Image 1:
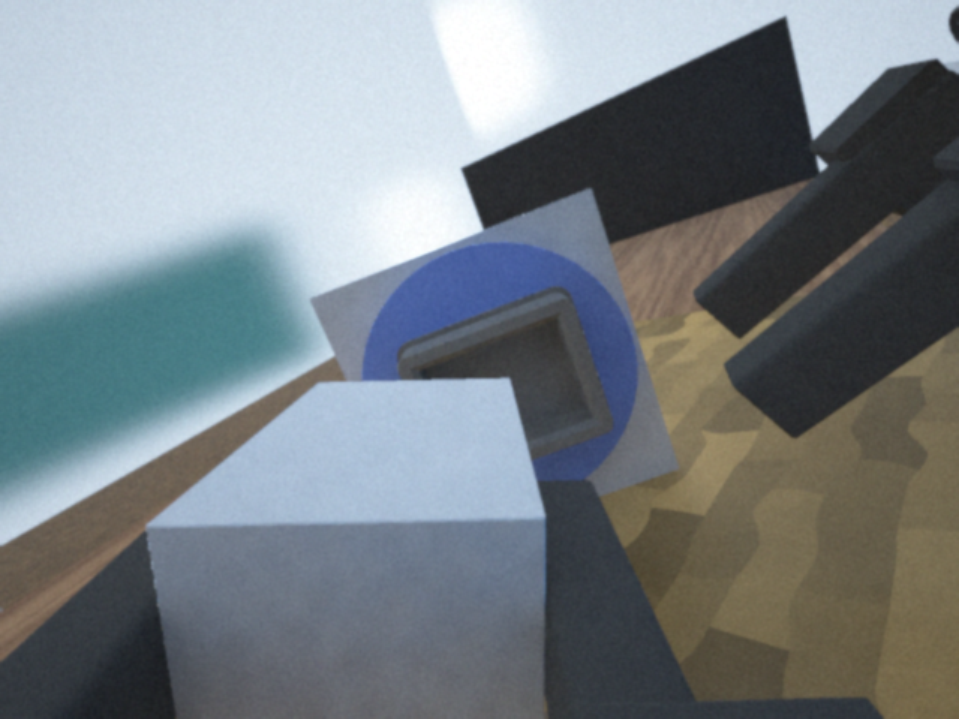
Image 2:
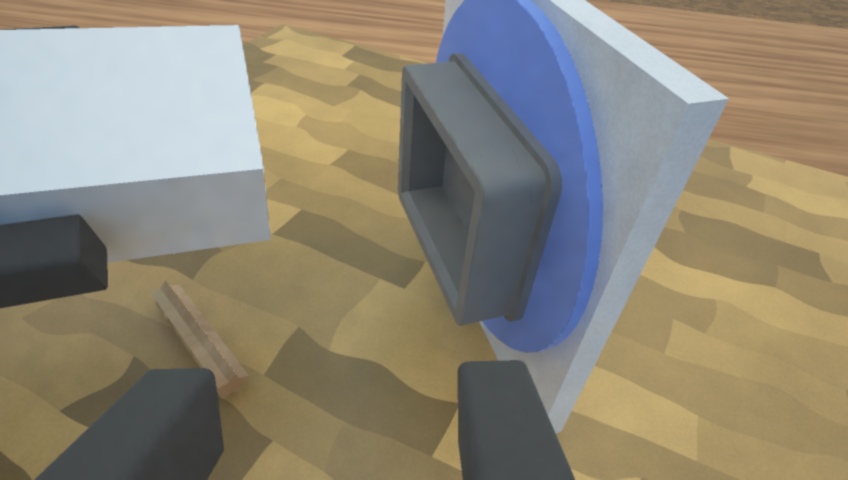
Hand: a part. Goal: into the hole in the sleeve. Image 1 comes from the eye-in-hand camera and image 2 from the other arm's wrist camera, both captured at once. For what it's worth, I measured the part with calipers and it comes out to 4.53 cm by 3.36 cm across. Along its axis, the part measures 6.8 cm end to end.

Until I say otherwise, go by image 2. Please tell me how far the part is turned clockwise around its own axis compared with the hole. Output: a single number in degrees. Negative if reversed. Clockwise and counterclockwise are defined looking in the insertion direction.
20
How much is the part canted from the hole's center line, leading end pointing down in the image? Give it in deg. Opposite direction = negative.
2
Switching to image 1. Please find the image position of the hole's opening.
[507, 396]
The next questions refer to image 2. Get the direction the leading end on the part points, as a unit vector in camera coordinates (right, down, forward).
[0.94, -0.15, 0.30]
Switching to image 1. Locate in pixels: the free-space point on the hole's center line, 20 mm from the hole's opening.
[511, 417]
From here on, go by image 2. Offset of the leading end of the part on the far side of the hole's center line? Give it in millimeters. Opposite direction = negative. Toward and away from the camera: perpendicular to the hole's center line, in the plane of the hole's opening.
13.1
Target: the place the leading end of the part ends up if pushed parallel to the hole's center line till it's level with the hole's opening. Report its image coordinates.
[406, 119]
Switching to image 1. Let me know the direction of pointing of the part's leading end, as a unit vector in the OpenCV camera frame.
[-0.01, -0.20, 0.98]
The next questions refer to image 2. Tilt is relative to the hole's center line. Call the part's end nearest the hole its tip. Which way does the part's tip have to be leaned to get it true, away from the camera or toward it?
Toward
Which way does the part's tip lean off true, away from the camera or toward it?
Away
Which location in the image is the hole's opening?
[429, 192]
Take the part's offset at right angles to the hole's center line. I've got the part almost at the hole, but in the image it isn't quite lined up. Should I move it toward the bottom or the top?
bottom
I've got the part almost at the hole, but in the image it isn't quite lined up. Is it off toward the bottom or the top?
top
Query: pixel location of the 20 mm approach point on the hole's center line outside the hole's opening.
[357, 203]
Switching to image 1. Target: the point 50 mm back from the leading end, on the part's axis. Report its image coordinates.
[381, 565]
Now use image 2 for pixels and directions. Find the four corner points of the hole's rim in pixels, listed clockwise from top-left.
[407, 91], [470, 193], [453, 299], [402, 192]
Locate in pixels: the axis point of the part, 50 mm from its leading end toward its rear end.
[37, 154]
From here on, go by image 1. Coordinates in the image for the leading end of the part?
[417, 447]
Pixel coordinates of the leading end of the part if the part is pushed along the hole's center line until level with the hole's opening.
[430, 395]
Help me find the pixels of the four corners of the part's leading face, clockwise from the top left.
[319, 382], [509, 378], [510, 508], [330, 512]
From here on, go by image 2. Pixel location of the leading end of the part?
[255, 136]
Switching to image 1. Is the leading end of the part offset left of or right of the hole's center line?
left
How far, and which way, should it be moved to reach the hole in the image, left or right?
24.7 mm right
